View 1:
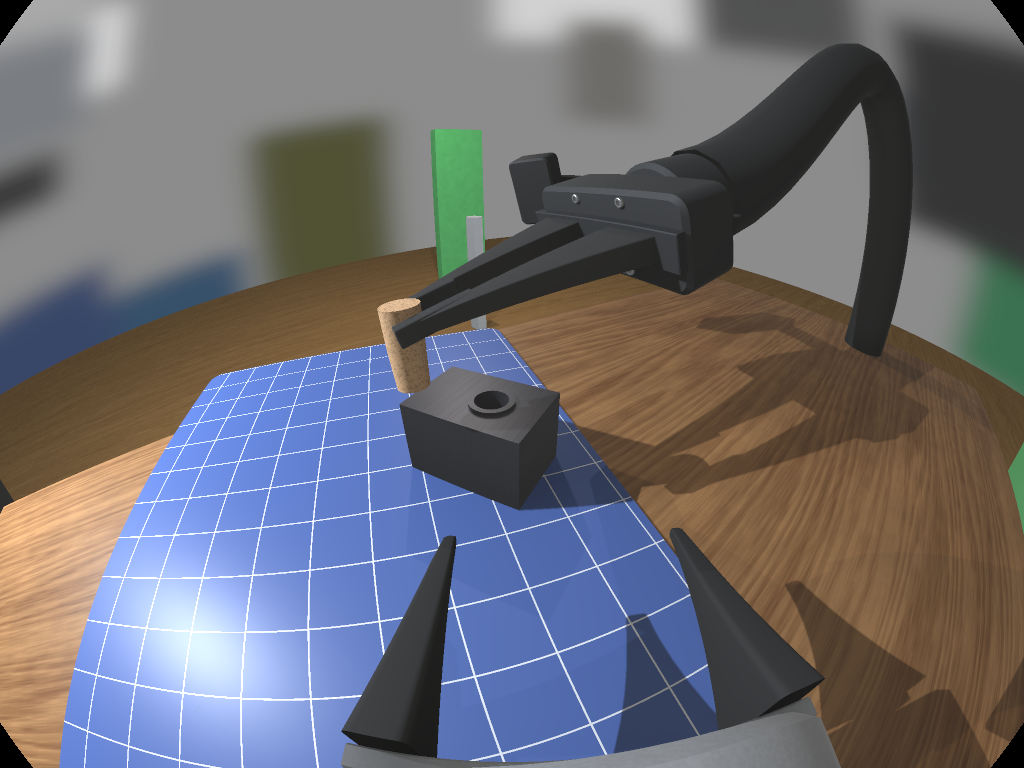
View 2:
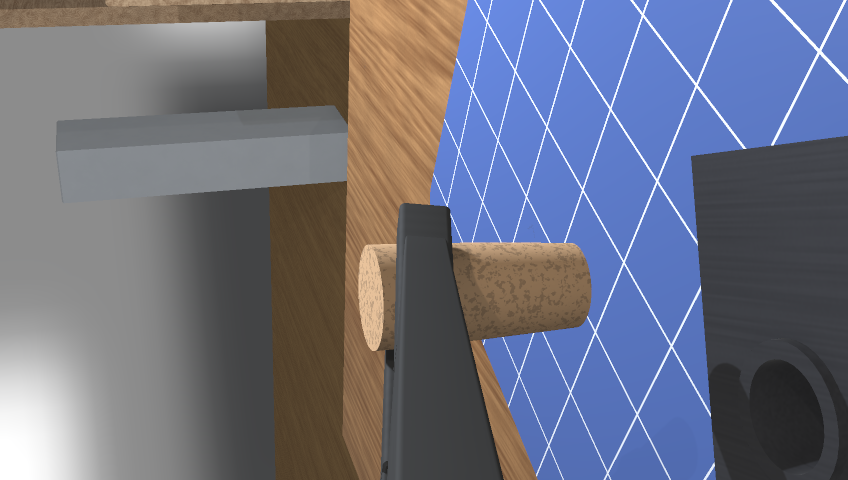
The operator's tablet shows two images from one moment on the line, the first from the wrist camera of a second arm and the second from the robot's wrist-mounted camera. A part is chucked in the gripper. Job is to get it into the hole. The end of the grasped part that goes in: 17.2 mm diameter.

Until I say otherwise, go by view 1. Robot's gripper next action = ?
Swing the part's back end 3° right, pivoting on its tip. Shift the part 36.3 mm right and 11.8 mm farther from the camera. Then guide it straight in.
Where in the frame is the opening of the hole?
[491, 399]
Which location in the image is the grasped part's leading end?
[413, 384]
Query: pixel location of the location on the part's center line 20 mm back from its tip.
[405, 344]
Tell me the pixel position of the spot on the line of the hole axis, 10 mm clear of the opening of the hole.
[490, 382]
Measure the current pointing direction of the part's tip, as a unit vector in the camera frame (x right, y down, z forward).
[0.06, 0.88, 0.48]
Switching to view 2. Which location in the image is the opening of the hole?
[784, 416]
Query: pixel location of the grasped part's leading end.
[572, 285]
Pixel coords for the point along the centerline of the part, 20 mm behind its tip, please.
[468, 291]
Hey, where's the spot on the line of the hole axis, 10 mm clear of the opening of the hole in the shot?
[730, 426]
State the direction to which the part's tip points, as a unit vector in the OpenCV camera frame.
[0.96, -0.04, 0.29]
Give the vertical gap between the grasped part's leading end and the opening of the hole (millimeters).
19.5
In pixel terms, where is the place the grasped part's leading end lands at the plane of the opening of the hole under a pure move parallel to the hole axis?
[667, 273]
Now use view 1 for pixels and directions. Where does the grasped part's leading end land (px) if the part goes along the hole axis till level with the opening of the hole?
[419, 420]
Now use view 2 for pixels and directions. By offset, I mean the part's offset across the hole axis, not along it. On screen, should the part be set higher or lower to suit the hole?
lower
